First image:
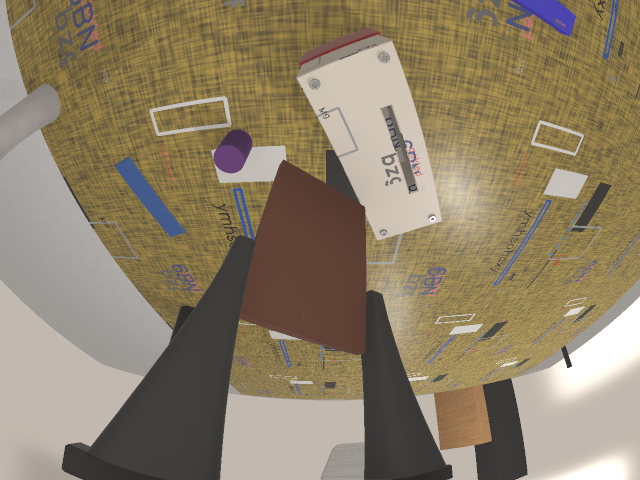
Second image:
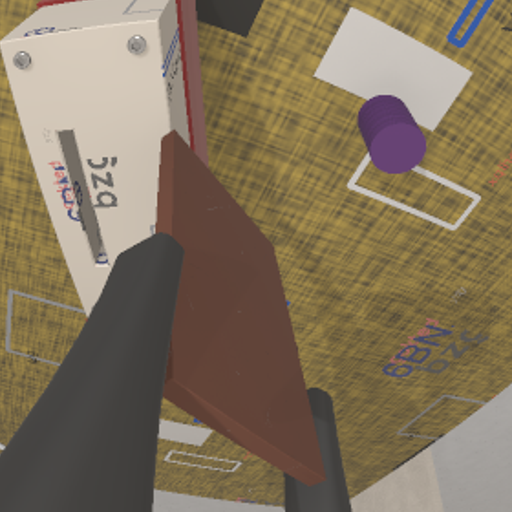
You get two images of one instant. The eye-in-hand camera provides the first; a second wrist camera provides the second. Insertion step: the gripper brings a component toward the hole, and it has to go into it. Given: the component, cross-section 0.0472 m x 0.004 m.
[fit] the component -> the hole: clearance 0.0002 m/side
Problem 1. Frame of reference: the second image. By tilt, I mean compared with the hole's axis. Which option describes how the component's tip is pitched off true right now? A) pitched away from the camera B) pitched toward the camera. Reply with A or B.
A

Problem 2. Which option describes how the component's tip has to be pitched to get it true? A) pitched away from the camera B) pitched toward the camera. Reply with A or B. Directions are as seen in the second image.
B

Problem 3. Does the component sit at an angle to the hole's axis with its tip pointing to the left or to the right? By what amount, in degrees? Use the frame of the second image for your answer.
Left, 5°

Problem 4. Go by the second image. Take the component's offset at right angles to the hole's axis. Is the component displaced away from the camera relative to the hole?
No
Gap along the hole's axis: 2 mm
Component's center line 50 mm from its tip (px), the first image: (312, 275)
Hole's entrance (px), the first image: (402, 153)
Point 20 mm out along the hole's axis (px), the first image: (412, 177)
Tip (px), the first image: (324, 186)
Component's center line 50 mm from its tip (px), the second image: (240, 337)

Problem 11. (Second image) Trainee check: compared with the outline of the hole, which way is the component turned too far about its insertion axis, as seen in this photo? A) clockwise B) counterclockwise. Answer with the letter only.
B
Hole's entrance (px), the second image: (84, 204)
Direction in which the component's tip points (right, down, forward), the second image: [-0.12, -0.67, 0.73]

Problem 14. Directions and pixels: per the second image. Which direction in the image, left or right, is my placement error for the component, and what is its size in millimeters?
Right, 37 mm
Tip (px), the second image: (222, 195)
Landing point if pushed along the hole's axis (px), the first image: (324, 184)
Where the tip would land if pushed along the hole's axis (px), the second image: (222, 191)

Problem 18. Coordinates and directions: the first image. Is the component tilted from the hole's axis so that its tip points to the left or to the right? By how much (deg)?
Right, 5°

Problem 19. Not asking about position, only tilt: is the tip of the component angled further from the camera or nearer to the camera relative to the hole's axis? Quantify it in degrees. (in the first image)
Nearer, 3°

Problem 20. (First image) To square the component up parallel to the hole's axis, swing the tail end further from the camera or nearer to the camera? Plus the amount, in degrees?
Nearer, 3°
